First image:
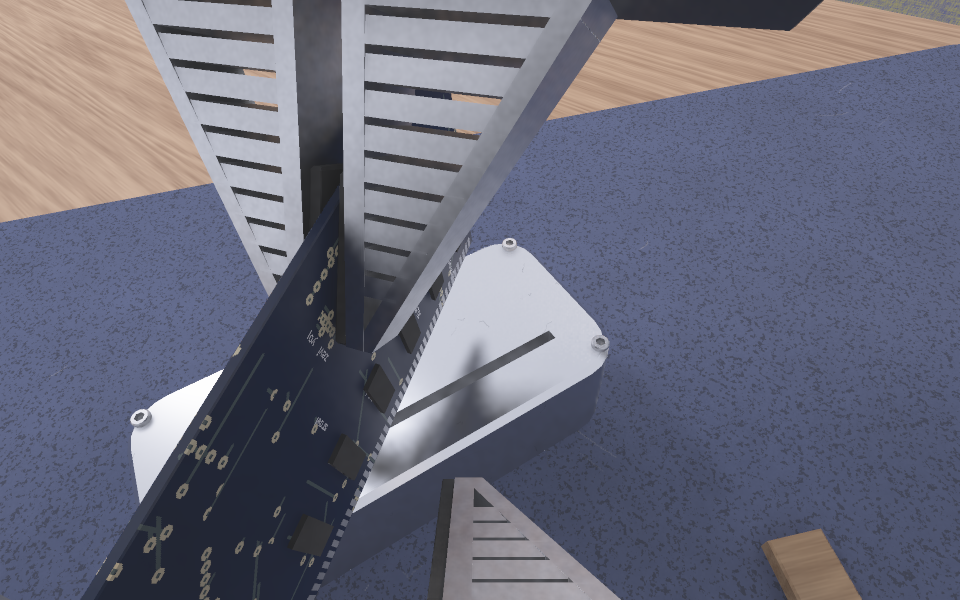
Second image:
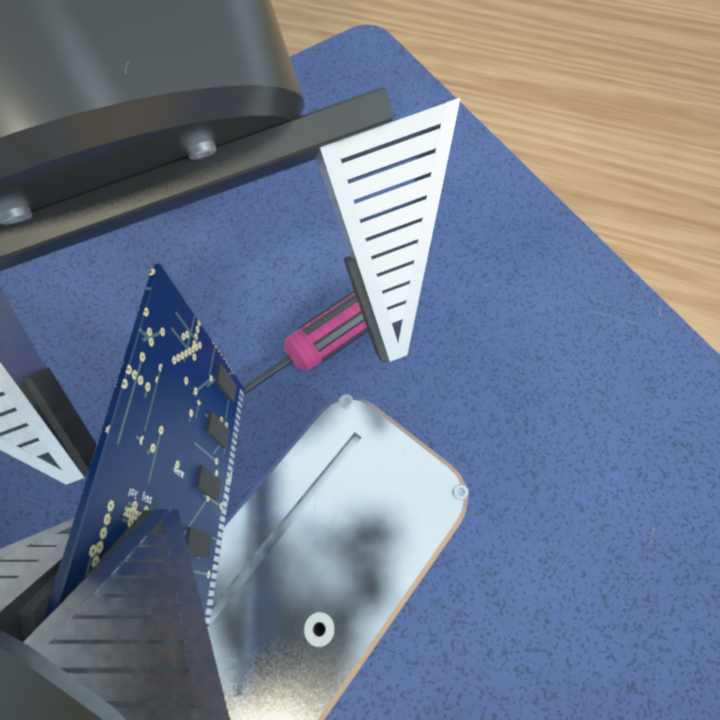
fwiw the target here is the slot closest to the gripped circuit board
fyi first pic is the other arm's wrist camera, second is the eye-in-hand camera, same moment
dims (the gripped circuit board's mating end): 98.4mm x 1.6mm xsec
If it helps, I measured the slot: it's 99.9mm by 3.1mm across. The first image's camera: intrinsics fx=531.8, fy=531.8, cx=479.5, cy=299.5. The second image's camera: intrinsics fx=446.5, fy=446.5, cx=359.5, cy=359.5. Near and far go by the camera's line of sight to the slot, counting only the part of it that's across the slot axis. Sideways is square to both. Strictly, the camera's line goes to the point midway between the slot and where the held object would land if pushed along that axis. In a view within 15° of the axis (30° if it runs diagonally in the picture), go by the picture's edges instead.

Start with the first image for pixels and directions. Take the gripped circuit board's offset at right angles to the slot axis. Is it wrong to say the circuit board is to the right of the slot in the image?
No
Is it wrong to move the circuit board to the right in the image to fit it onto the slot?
Yes
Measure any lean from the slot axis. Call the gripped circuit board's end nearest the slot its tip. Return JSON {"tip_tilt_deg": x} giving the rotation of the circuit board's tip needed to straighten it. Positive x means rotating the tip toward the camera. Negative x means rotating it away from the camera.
{"tip_tilt_deg": 8.2}
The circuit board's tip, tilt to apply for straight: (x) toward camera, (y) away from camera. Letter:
x
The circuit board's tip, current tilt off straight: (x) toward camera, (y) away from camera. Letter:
y
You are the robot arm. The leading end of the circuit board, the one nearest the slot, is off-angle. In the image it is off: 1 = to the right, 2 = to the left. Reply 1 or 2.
1
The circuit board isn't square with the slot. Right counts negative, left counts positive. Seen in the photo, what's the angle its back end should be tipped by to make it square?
-4.6°
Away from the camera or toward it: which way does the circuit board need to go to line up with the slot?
away
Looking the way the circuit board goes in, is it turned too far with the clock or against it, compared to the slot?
Against it
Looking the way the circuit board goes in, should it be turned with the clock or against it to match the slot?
With it
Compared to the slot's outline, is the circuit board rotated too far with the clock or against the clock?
against
